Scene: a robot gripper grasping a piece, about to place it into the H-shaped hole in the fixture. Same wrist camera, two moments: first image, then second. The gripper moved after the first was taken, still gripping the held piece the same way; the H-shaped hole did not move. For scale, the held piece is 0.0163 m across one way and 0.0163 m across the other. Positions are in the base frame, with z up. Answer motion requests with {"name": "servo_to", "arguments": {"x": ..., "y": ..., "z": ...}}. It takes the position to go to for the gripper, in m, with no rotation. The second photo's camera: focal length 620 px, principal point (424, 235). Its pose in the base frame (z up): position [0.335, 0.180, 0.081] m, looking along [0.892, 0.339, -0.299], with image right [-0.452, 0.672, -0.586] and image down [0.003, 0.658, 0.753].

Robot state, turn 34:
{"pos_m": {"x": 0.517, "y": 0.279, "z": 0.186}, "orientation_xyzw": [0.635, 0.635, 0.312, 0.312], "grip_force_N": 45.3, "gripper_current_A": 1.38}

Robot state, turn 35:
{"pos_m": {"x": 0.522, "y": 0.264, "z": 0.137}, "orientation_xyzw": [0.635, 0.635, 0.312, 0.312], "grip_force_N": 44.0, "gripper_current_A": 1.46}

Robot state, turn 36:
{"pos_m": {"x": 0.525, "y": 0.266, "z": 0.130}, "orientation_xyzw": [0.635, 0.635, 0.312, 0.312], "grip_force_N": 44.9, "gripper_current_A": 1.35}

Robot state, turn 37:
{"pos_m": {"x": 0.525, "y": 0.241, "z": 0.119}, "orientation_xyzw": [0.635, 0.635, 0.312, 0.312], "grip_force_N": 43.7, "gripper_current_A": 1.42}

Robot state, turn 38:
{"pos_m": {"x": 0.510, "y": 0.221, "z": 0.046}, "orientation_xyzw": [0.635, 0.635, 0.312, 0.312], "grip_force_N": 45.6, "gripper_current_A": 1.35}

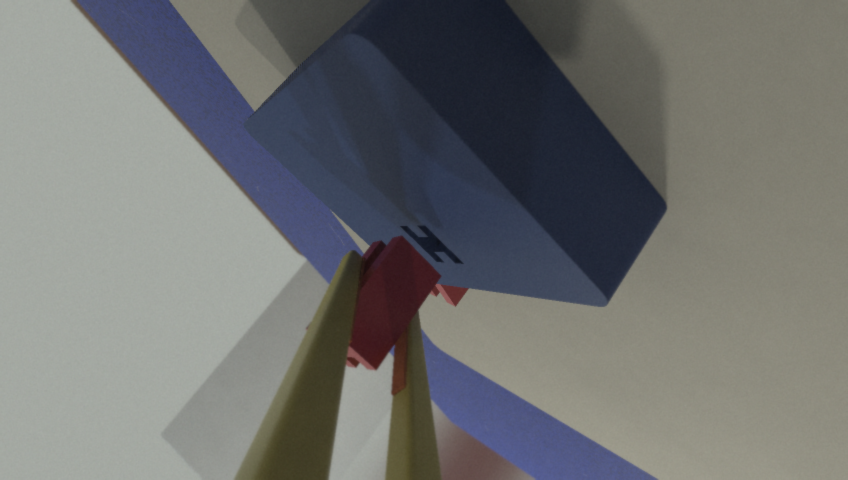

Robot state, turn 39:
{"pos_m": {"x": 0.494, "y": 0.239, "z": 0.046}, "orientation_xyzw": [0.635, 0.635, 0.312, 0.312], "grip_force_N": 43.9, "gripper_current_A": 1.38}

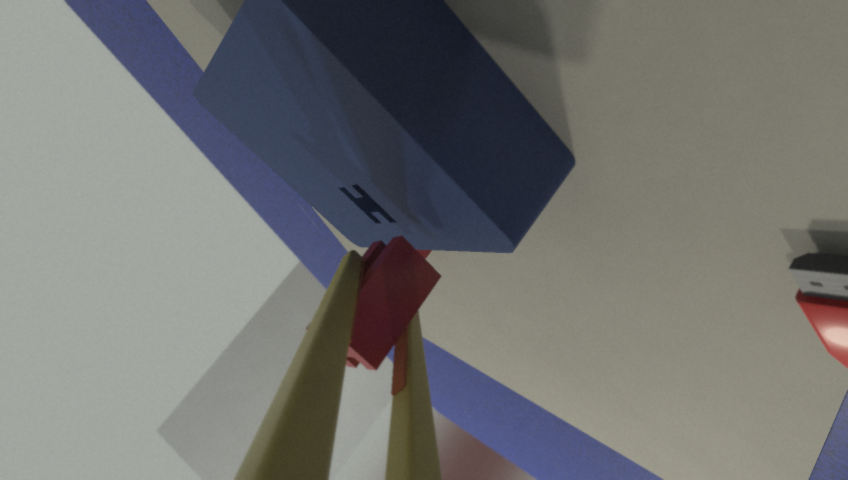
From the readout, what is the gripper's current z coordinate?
0.046
